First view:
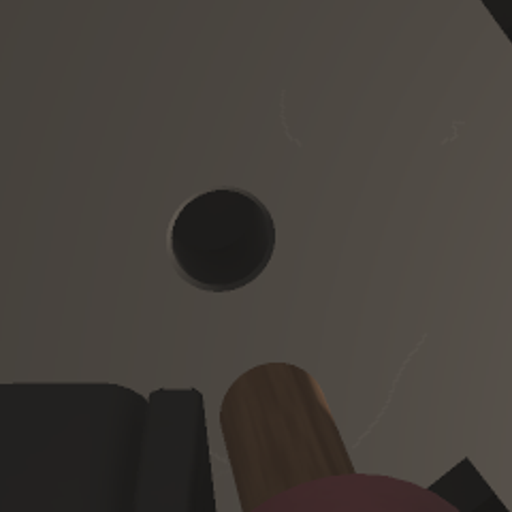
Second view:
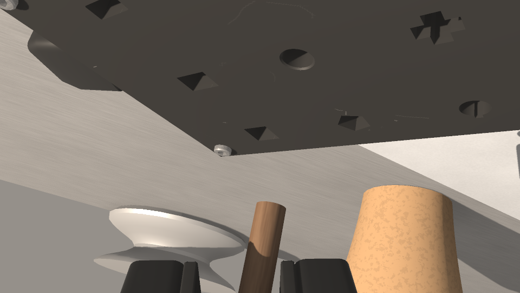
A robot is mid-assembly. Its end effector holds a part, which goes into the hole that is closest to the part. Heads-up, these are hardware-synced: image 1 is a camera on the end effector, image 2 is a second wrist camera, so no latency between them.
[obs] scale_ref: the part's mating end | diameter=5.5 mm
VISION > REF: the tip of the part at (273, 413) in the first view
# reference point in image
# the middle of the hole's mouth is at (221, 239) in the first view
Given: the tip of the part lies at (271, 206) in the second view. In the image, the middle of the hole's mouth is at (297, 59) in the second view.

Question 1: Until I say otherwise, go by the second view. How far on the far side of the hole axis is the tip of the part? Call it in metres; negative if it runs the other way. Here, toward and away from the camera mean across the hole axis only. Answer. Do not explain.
+0.0001
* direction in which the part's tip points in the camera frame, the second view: [0.19, -0.90, 0.39]

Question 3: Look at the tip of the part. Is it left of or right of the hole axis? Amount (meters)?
right, 0.0006 m
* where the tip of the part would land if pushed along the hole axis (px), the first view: (212, 238)
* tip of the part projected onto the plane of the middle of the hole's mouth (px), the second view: (299, 60)
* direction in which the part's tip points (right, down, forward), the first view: [-0.22, -0.12, 0.97]
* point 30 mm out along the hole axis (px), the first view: (278, 400)
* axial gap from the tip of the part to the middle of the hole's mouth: 0.0320 m

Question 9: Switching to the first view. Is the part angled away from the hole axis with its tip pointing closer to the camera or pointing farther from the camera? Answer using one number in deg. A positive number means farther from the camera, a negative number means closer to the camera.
0
